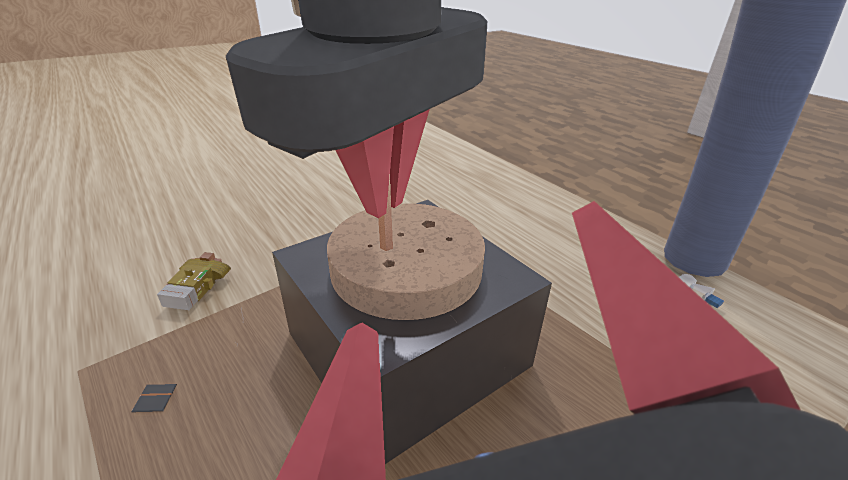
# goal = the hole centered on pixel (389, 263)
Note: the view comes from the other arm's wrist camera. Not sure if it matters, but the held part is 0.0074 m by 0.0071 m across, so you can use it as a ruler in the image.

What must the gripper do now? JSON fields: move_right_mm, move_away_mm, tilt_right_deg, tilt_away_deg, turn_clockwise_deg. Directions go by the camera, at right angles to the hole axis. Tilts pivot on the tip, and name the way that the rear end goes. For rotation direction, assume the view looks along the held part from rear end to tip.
{"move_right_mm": 1.0, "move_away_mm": 14.7, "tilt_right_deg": 1, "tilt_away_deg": 0, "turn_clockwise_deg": 16}
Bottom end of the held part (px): (386, 247)
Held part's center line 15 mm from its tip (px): (385, 225)
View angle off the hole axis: 53.1 degrees
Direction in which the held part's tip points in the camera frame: [0.00, 0.83, 0.56]
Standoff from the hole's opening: 23 mm
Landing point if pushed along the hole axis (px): (387, 278)
